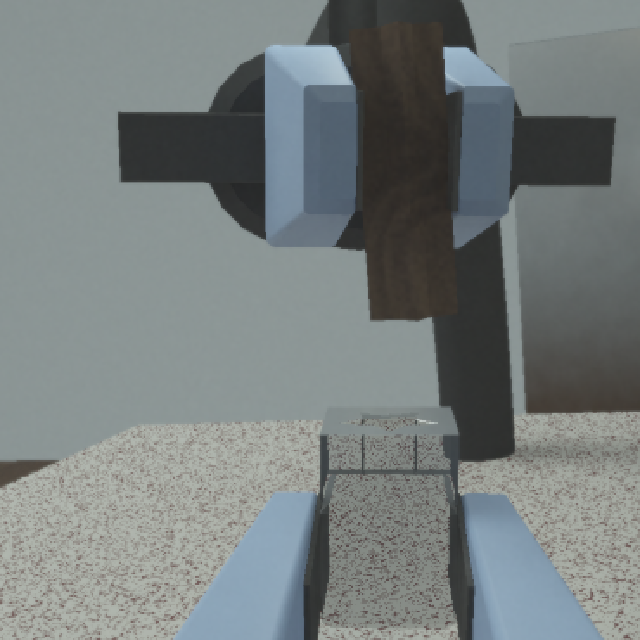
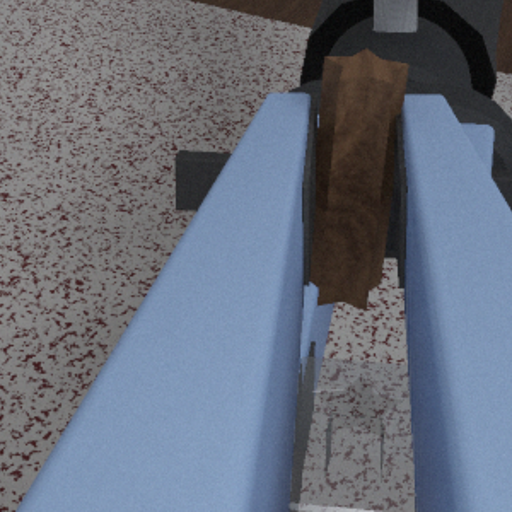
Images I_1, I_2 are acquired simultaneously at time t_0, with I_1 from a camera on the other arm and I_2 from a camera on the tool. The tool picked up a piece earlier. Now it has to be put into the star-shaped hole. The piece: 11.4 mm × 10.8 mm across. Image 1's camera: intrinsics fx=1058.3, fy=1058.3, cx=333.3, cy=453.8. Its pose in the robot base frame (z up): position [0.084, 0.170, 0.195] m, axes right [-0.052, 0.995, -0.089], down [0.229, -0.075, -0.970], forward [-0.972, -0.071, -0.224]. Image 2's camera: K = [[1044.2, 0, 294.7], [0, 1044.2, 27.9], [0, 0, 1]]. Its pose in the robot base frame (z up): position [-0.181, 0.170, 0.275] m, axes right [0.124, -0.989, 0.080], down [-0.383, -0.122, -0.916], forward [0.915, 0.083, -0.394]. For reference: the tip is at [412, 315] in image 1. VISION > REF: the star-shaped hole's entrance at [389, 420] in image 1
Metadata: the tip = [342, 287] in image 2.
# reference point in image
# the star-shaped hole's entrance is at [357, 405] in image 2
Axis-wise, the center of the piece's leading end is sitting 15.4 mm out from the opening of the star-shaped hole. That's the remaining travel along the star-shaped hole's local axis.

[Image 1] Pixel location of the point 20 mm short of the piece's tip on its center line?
[402, 158]
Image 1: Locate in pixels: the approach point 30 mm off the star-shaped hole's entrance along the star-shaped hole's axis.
[390, 201]
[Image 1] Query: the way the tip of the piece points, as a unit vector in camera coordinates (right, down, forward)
[0.08, 0.97, 0.24]
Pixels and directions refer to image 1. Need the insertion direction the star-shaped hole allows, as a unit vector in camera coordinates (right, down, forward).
[0.01, 0.97, 0.23]
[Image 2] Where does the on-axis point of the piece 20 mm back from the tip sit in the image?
[355, 167]
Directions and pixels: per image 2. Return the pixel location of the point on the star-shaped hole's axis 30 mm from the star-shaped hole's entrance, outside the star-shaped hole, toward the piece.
[362, 229]
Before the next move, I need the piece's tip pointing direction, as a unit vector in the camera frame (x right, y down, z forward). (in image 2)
[-0.07, 0.92, 0.38]
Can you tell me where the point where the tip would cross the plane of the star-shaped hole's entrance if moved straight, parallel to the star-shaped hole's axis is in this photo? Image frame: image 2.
[340, 372]
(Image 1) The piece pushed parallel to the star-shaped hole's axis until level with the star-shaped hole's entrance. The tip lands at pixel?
[411, 430]
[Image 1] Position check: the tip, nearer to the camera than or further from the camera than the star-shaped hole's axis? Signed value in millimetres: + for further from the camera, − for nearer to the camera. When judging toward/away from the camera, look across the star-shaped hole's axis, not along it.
-6.7
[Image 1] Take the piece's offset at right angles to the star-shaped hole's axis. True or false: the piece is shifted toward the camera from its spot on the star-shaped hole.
True
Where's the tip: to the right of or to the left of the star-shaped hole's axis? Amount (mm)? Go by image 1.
3.1 mm right
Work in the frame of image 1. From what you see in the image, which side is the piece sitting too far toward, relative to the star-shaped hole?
The right
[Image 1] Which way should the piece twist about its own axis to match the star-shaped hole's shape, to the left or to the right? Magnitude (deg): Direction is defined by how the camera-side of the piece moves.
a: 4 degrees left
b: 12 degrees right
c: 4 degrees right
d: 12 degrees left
a
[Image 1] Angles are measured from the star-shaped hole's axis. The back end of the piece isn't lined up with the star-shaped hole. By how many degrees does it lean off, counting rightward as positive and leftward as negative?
-4°
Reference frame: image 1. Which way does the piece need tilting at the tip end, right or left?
Left
